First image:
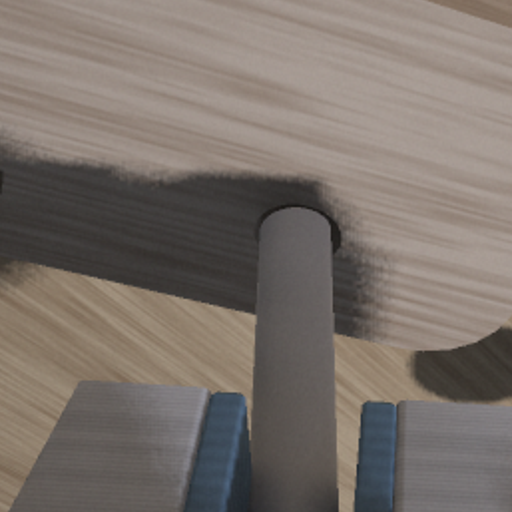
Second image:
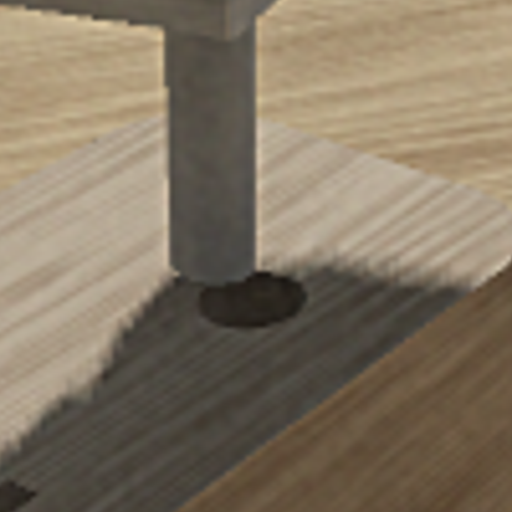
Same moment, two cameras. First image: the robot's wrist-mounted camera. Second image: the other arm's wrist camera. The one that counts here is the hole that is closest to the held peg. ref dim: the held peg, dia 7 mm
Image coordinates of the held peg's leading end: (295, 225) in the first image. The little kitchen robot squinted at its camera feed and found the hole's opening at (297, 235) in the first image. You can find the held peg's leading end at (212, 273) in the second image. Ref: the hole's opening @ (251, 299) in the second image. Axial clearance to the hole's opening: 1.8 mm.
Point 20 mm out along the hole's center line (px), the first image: (269, 402)
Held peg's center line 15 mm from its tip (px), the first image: (294, 354)
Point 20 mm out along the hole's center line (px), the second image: (225, 69)
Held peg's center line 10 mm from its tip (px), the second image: (211, 156)
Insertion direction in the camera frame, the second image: [0.01, 0.74, 0.67]
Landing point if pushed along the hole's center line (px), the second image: (215, 292)
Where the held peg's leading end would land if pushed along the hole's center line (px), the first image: (298, 212)

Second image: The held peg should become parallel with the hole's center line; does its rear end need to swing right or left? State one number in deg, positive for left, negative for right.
6

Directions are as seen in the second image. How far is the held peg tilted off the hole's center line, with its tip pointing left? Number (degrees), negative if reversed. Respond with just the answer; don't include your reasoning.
6

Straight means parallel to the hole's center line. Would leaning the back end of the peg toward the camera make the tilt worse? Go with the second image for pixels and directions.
No

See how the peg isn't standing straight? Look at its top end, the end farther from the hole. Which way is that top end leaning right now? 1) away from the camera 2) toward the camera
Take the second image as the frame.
1

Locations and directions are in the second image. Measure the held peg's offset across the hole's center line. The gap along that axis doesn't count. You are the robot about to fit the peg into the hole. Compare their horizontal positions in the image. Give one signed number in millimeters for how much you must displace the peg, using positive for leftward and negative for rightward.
-2.9 mm

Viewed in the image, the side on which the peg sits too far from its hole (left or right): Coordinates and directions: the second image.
Left

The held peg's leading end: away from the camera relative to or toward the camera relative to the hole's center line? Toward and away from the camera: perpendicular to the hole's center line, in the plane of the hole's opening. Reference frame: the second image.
Away

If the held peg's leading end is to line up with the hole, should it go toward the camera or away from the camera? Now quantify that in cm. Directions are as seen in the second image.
Toward, 0.17 cm
